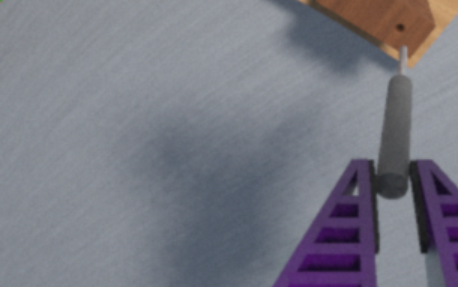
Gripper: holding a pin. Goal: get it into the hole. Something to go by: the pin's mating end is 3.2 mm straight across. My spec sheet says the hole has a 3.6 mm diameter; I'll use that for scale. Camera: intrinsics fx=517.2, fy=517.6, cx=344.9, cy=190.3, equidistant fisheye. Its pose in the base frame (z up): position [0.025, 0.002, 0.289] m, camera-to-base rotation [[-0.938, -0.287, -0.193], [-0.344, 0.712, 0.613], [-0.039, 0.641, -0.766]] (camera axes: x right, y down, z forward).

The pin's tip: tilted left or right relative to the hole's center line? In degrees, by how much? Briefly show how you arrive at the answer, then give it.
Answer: Tip at [403, 45]
50 mm back along its center line: [399, 100]
If it were straight, that would be at [412, 108]
The difference has a component of 12.1 px left
At about 3.11 px/mm, that's 12.1 / 3.11 = 3.9 mm
Its back end leans asin(3.9 / 50) = 4° that way, so its tip points right
=> 4 degrees right
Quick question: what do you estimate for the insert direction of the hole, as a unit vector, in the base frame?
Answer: [0.00, 0.00, -1.00]
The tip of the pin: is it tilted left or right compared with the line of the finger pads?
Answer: right
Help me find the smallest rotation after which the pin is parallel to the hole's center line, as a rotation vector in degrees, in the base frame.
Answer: [-1, -6, 0]
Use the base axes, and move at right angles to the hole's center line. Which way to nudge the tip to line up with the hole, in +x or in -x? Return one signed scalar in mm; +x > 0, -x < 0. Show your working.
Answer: Move right ≈ -0.7 mm, along [-0.86, -0.51, 0.00]
Move away from the camera ≈ -0.7 mm, along [-0.51, 0.86, 0.00]
x: -0.7 × -0.86 + -0.7 × -0.51 = 1.0 mm
=> 1.0
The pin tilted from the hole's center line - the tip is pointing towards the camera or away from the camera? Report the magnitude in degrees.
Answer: 4 degrees away
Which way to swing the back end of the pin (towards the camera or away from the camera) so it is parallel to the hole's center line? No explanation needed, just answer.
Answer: away
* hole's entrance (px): [399, 28]
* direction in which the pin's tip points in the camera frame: [0.13, -0.60, 0.79]
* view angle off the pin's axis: 21 degrees
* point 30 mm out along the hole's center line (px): [403, 58]
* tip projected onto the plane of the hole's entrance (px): [401, 30]
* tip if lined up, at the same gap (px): [401, 44]
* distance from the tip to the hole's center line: 1.0 mm
